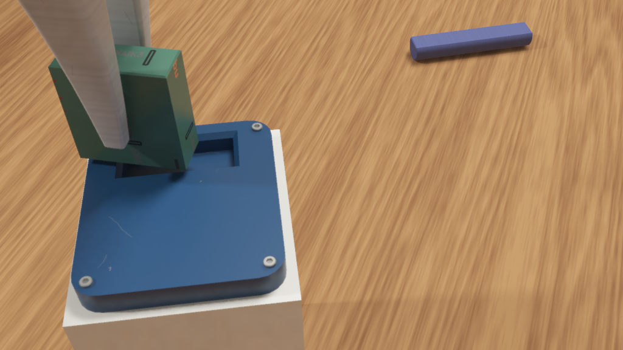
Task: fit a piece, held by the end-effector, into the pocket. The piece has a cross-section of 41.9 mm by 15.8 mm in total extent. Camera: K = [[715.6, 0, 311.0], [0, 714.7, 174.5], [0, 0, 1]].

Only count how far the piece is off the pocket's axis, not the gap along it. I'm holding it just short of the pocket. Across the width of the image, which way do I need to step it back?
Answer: To the right.
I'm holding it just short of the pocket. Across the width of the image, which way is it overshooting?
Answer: To the left.
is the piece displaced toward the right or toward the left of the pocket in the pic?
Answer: toward the left
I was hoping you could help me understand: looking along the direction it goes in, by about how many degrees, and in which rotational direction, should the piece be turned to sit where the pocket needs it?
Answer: 17° counterclockwise
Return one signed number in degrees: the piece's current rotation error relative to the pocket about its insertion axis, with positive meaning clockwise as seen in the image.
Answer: 17
